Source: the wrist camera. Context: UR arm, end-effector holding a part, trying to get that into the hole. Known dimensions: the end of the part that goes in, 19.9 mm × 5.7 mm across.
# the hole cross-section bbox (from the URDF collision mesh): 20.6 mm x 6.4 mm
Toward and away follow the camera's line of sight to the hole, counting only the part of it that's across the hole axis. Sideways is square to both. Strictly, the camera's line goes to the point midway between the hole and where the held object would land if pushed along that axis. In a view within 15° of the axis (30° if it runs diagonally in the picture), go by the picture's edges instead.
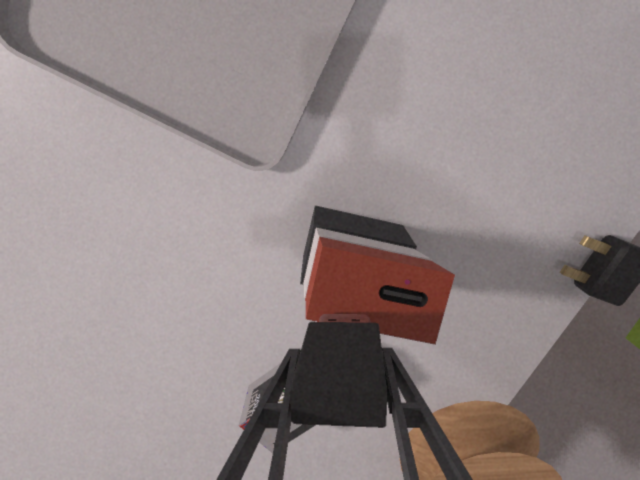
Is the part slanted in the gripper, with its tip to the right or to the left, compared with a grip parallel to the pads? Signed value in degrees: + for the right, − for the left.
3
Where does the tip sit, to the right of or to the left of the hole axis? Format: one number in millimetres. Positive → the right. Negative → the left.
-25.0
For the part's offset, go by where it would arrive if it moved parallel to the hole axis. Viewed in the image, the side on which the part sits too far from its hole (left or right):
Left
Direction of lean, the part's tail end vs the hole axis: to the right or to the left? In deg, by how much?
10 degrees left
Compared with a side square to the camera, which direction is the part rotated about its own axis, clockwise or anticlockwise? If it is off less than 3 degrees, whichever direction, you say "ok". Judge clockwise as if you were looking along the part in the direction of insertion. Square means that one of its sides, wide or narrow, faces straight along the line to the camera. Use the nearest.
Anticlockwise
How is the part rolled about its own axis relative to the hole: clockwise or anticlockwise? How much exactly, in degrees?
14 degrees anticlockwise
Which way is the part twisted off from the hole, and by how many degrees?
Counterclockwise, 14°
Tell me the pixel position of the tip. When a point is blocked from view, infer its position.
[344, 320]
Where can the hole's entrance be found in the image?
[403, 296]
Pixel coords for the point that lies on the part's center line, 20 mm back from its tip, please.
[342, 347]
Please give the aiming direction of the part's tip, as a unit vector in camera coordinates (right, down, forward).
[0.09, -0.23, 0.97]
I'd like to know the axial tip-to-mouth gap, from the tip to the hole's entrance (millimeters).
3.5
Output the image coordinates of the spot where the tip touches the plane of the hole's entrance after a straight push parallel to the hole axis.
[343, 317]
